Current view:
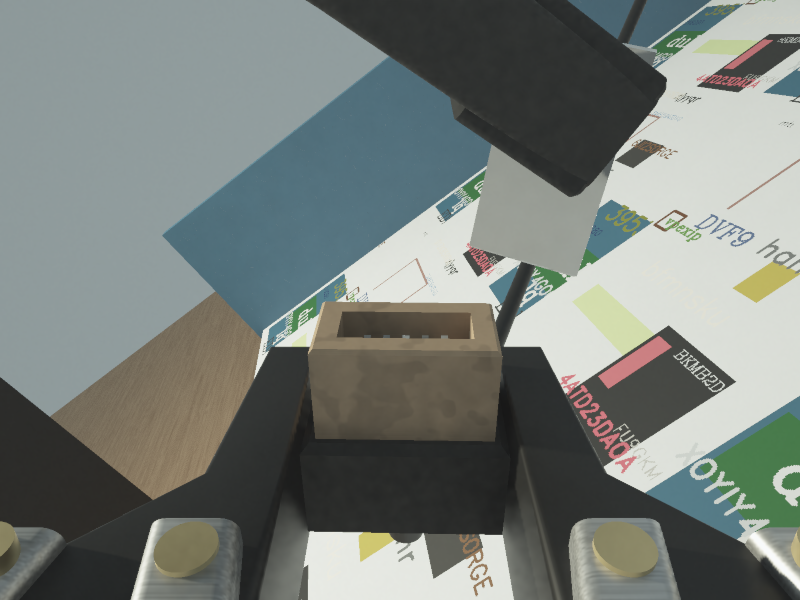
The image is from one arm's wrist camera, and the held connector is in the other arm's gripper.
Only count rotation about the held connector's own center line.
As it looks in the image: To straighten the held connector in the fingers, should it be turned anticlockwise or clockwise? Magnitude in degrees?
anticlockwise, 20 degrees
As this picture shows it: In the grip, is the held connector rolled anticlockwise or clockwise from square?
clockwise
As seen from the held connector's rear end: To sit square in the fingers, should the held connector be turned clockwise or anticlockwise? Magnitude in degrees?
anticlockwise, 20 degrees
